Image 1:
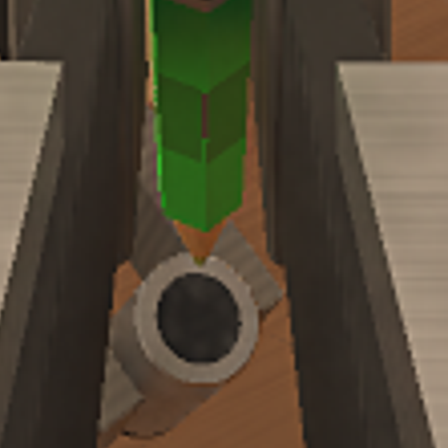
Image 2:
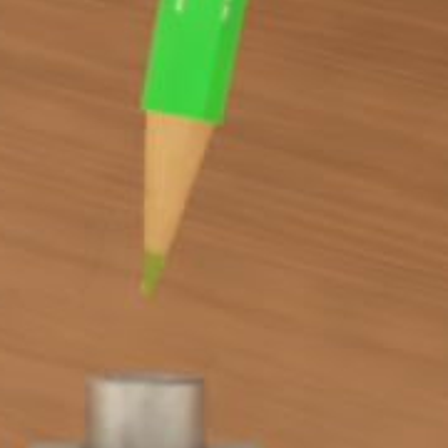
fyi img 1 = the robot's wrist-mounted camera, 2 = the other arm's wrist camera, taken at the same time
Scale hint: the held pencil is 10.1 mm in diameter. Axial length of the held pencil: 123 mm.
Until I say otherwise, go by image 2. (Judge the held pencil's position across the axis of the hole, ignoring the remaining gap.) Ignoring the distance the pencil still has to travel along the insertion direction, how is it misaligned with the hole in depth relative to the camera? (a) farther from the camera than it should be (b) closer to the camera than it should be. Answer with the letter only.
b
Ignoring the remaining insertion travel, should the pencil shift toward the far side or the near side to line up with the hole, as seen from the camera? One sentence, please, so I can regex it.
It should shift toward the far side.
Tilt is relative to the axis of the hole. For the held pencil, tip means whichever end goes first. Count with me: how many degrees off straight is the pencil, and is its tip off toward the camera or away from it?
12.0 degrees, away from the camera.
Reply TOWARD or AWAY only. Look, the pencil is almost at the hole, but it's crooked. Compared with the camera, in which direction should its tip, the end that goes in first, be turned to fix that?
TOWARD
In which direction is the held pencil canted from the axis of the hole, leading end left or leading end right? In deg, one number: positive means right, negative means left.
-10.5
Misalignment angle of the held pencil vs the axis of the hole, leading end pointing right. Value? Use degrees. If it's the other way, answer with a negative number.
-10.5
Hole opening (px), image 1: (198, 318)
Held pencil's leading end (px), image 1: (200, 262)
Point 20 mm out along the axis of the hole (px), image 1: (244, 272)
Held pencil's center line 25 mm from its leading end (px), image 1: (199, 180)
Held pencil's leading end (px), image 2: (147, 293)
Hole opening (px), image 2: (144, 377)
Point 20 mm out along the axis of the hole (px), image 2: (144, 230)
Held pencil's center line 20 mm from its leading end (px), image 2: (176, 140)
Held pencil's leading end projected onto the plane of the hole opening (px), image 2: (147, 380)
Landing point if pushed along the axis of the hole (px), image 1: (176, 288)
